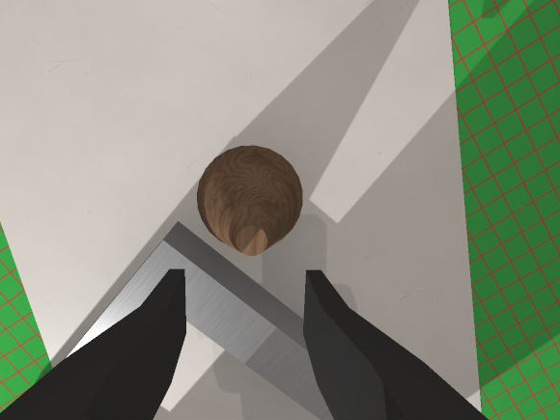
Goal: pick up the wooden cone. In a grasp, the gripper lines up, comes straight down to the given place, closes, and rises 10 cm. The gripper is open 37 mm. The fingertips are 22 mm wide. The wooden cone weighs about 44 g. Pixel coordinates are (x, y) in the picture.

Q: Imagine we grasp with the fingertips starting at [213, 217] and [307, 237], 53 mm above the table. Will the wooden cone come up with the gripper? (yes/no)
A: yes
